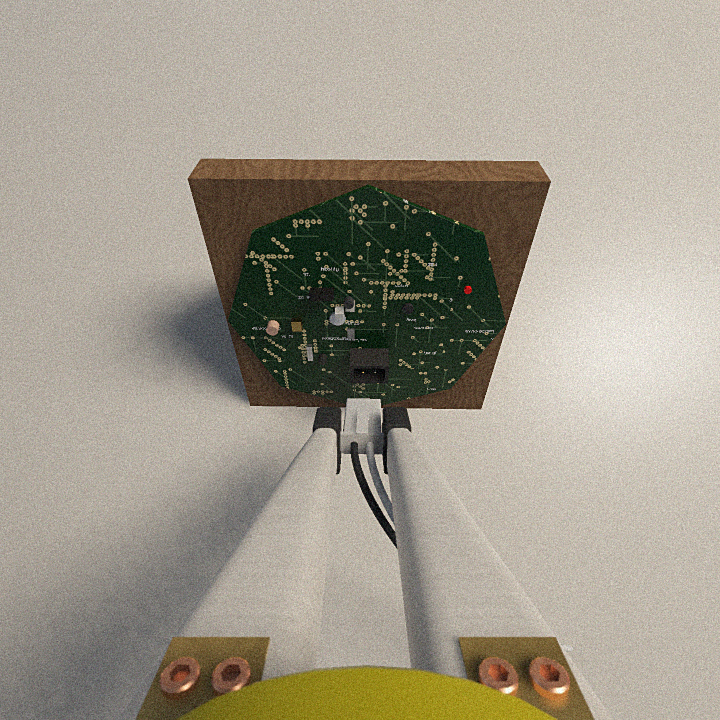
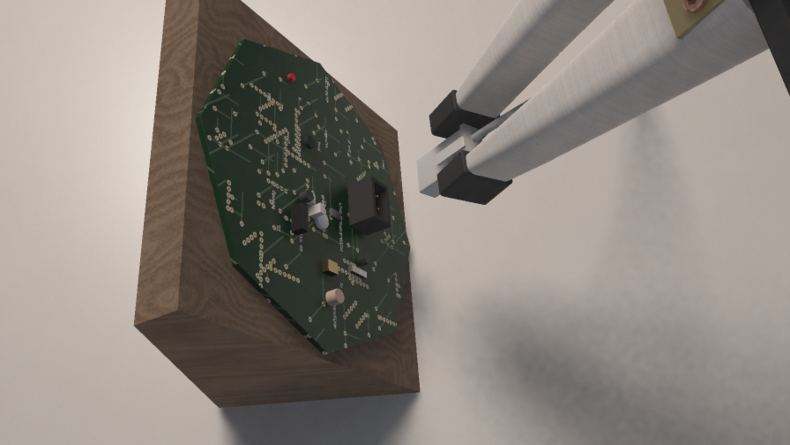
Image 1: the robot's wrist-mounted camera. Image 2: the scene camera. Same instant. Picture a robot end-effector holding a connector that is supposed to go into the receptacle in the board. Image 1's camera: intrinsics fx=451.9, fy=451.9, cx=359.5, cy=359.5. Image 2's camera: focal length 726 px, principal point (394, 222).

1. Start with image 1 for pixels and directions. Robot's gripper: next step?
Swing the connector's tail end 20.2 degrees further from the camera, pivoting on its tip. Move the connector 2.5 mm to the right and 7.3 mm further from the camera. Then guide it straight in.
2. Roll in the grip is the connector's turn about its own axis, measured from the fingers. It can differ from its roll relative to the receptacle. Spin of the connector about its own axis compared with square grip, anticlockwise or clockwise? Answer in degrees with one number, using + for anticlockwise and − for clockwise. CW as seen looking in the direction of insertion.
-0.5
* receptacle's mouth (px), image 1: (369, 374)
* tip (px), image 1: (363, 406)
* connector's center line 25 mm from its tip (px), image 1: (362, 439)
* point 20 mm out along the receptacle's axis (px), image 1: (369, 406)
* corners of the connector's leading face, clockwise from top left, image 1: (346, 397), (380, 398), (380, 415), (346, 414)
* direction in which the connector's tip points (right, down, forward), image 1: [0.03, -0.43, 0.90]
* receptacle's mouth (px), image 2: (381, 201)
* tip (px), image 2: (425, 179)
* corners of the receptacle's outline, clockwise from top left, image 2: (374, 181), (386, 189), (388, 221), (376, 213)
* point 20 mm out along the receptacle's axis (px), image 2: (422, 185)
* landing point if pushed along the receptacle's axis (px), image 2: (371, 200)
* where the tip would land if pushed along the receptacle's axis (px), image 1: (364, 364)
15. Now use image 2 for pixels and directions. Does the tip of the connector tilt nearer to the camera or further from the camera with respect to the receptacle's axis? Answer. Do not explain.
further
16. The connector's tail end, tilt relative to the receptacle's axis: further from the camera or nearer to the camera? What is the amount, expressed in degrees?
nearer, 17.4 degrees
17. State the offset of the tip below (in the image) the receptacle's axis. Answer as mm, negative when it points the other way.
-1.9
